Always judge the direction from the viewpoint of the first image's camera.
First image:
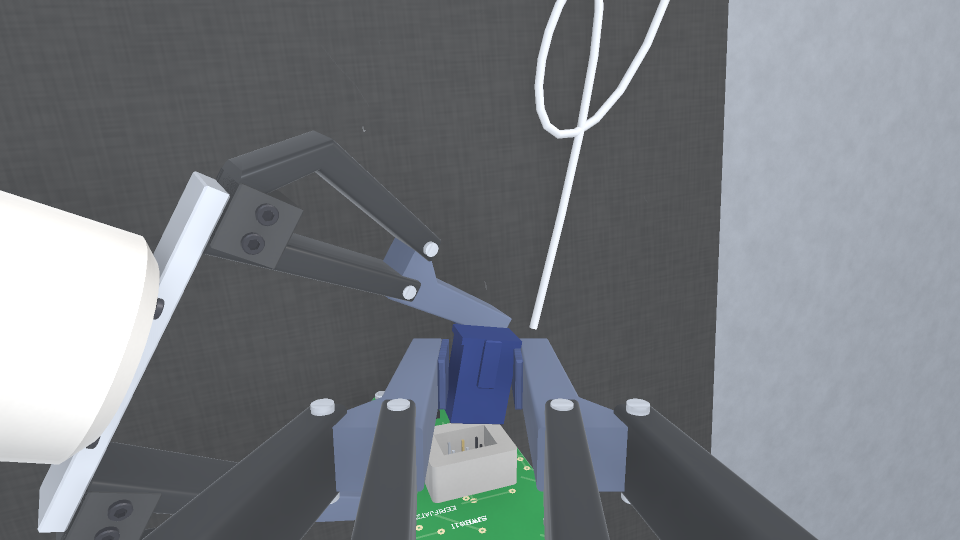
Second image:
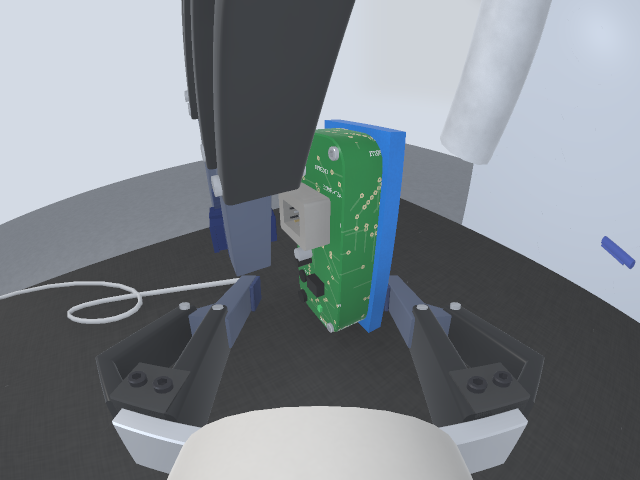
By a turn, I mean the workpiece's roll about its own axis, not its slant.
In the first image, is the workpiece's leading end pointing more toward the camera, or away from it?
Away
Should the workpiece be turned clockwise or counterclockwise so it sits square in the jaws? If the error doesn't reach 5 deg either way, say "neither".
Clockwise
